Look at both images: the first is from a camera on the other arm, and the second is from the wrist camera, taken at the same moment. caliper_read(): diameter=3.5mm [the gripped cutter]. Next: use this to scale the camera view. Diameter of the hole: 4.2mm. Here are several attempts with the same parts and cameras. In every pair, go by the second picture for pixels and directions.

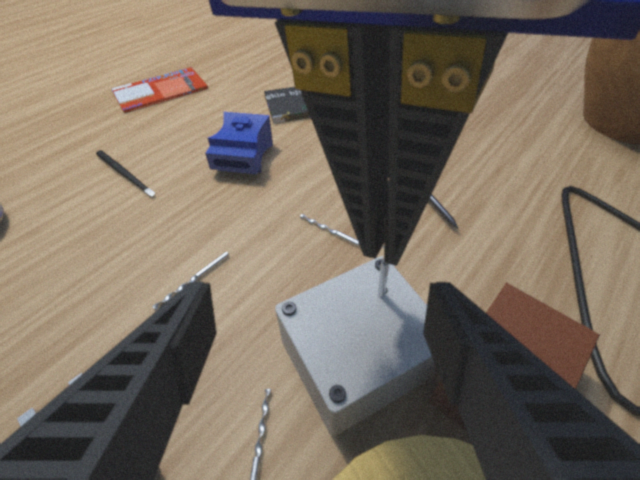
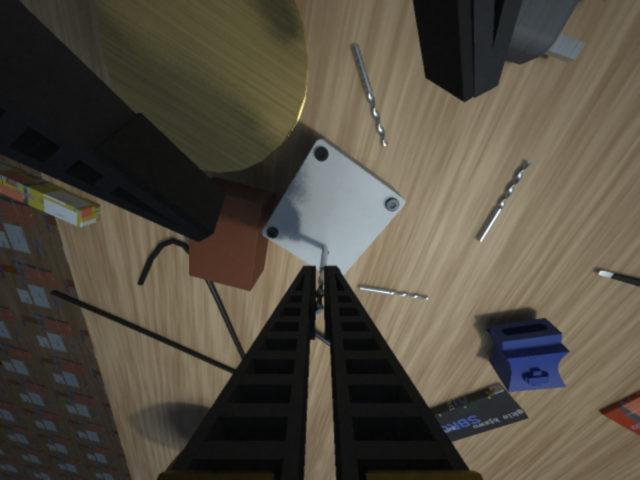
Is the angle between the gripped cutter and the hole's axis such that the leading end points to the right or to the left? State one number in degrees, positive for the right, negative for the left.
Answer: -2

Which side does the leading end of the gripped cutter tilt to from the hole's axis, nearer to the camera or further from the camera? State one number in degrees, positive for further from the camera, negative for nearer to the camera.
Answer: 0
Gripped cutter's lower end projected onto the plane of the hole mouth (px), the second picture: (325, 248)

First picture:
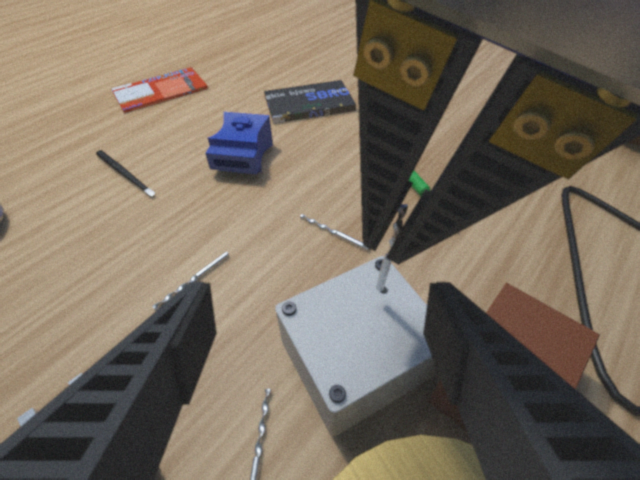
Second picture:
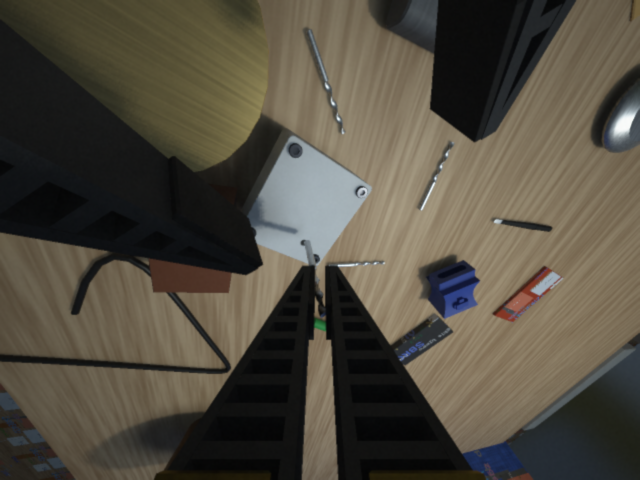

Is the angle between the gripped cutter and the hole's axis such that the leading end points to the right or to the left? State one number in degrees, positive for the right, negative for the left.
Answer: 3
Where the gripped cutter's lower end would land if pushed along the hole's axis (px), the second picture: (304, 234)

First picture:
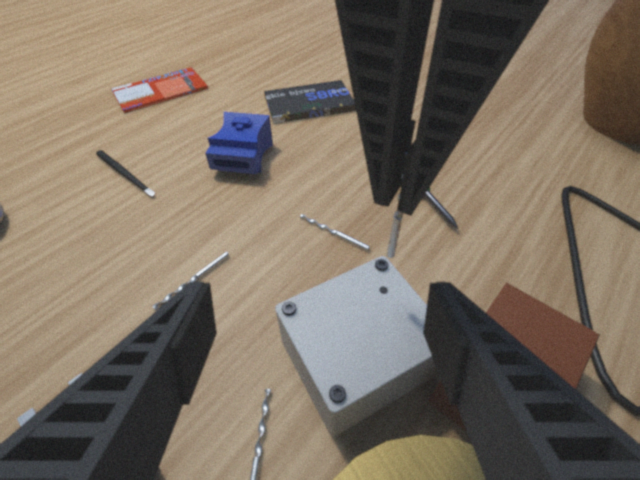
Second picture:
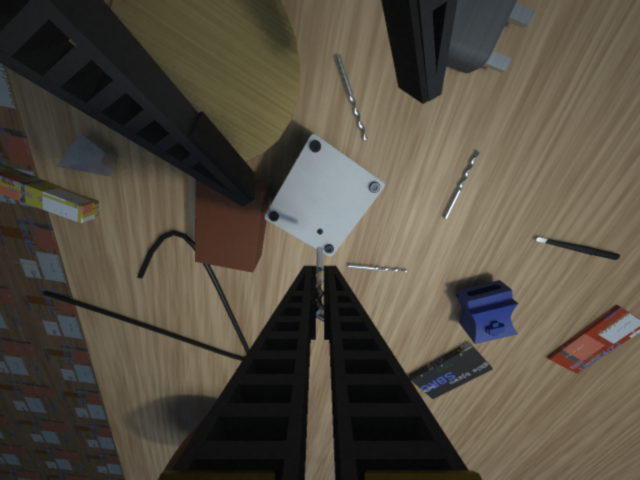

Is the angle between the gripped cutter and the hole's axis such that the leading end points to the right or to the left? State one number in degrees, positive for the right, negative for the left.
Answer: 0

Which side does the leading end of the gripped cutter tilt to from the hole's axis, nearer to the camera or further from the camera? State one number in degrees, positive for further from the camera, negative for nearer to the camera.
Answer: 0
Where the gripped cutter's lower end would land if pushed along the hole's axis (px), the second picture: (319, 231)
